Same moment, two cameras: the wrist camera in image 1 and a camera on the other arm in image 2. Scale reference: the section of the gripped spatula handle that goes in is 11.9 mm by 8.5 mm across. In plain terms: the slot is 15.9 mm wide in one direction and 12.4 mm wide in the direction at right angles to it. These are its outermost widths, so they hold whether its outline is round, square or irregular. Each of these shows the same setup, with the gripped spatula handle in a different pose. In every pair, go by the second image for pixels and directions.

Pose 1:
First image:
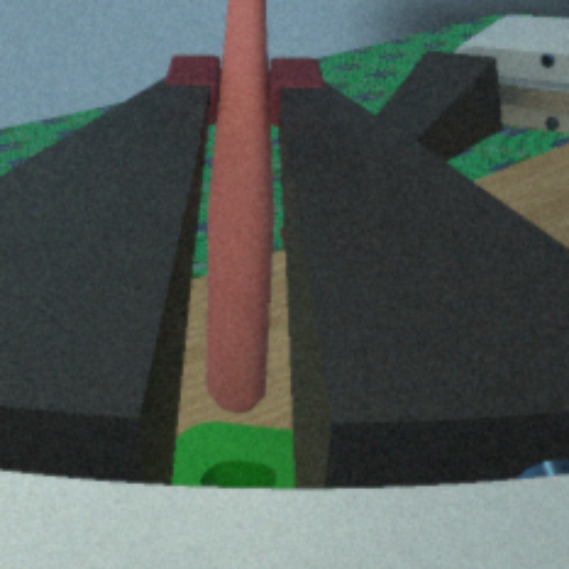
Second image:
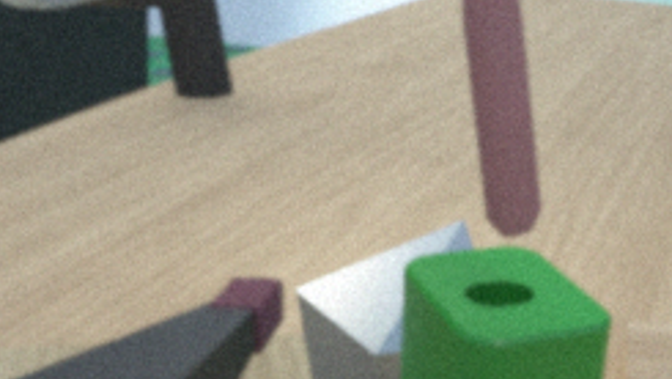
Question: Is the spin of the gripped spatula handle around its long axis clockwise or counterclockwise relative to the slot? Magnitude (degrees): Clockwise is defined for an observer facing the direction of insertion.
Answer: 4 deg counterclockwise
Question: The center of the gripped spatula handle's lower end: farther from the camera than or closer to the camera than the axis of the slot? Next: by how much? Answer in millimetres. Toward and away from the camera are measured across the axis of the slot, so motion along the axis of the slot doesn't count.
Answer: 4.0 mm closer
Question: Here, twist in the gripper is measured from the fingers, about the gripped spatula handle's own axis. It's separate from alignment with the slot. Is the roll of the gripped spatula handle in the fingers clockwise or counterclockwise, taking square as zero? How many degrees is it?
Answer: 16 deg clockwise
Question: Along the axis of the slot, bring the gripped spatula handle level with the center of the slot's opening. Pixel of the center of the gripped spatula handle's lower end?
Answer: (509,302)
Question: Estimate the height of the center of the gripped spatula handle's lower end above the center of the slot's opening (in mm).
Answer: 16.2

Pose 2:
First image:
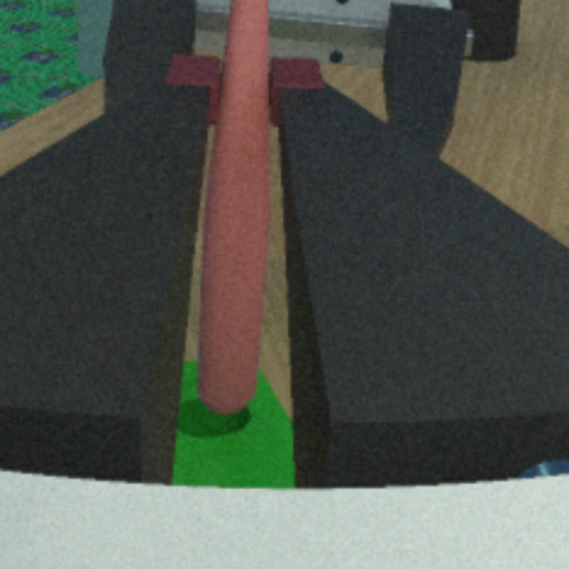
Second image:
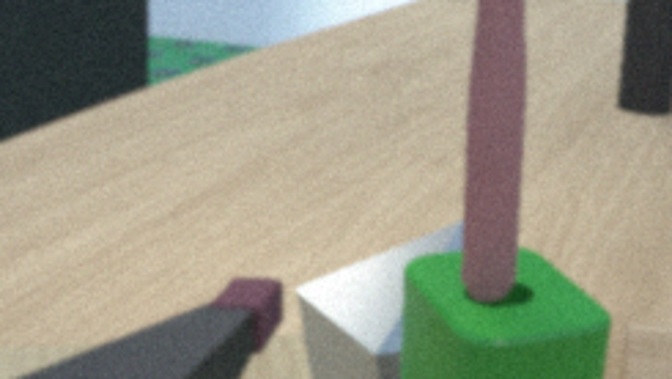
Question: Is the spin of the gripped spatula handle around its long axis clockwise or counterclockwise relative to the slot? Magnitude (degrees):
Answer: 3 deg clockwise
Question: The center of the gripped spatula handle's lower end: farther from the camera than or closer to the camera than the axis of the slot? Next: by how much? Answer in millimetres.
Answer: 2.9 mm closer
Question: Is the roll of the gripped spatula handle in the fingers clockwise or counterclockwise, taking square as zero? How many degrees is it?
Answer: 16 deg counterclockwise
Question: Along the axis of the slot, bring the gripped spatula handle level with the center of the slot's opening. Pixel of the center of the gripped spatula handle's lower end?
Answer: (487,298)
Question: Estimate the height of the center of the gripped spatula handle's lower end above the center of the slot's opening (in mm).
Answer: 0.8

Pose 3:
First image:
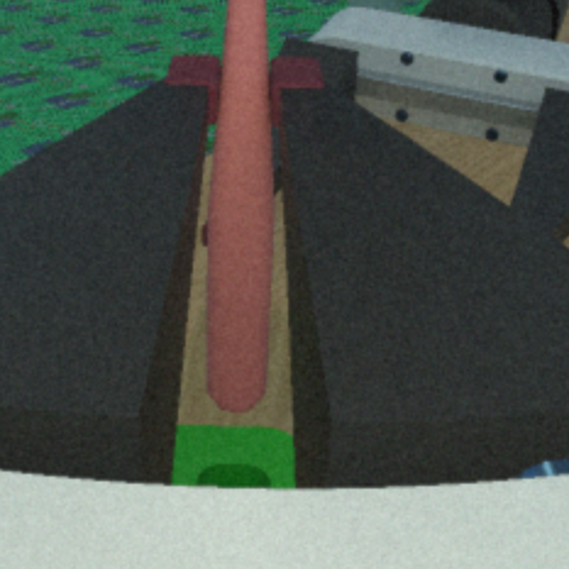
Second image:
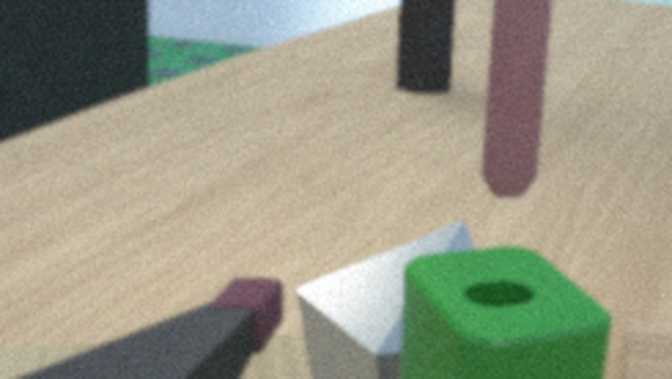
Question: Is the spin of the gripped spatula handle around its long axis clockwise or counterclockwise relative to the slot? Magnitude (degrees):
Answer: 0 deg
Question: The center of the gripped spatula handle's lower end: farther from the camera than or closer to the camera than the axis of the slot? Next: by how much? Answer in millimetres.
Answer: 0.0 mm
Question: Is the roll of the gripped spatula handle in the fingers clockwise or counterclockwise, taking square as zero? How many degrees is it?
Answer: 0 deg
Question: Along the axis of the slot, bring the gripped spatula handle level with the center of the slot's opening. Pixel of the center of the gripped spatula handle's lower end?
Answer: (499,293)
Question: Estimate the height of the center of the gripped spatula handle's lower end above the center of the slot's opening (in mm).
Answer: 22.9
